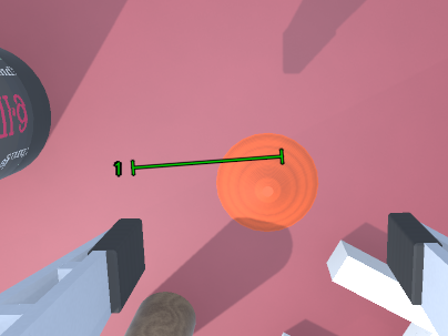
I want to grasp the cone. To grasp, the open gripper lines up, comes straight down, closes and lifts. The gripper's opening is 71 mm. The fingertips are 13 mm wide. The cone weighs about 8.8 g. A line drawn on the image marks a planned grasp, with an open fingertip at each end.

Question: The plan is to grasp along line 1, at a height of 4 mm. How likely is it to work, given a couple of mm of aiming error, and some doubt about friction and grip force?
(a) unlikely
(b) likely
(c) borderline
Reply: a
